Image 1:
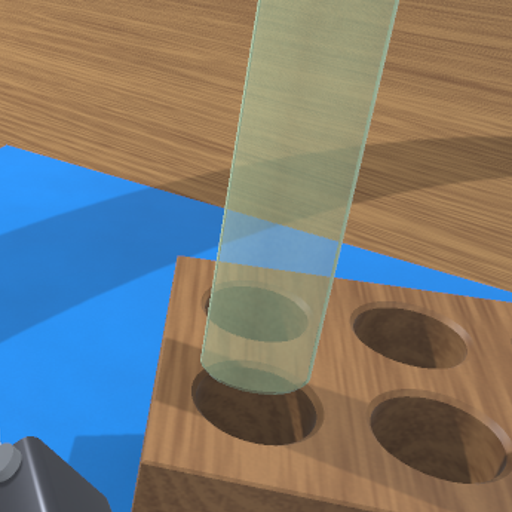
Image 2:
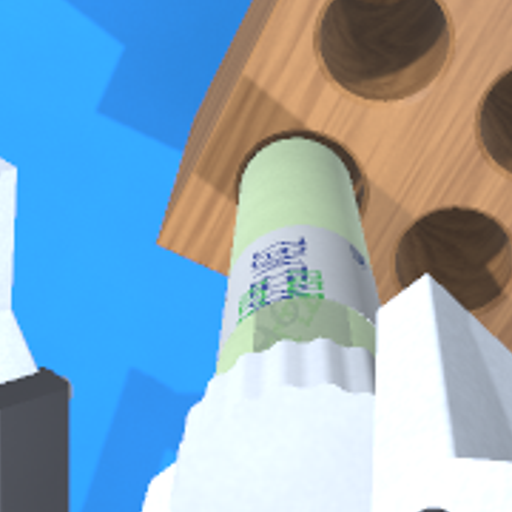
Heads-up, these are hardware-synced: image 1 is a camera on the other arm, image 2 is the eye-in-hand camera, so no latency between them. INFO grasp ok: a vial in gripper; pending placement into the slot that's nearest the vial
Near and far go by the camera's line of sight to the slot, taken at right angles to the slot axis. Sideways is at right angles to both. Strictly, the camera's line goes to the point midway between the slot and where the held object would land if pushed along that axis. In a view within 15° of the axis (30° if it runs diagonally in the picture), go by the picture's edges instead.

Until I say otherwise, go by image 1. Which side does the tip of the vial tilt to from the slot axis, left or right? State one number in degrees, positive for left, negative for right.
-4.4
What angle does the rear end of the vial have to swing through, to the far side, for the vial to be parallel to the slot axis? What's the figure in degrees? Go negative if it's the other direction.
-11.9
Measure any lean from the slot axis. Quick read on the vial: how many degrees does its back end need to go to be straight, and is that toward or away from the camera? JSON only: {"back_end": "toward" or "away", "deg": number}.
{"back_end": "toward", "deg": 11.9}
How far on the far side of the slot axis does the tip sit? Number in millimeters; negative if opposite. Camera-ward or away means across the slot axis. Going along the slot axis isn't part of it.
1
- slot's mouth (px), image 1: (256, 399)
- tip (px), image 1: (253, 372)
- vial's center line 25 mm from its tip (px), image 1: (279, 238)
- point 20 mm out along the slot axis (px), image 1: (283, 310)
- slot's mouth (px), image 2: (302, 192)
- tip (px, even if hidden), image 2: (296, 192)
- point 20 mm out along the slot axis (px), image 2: (296, 244)
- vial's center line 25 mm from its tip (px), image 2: (298, 228)
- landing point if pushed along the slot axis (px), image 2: (297, 180)
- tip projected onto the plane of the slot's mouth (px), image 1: (247, 392)
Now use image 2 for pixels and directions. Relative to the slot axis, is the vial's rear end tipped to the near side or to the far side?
near side
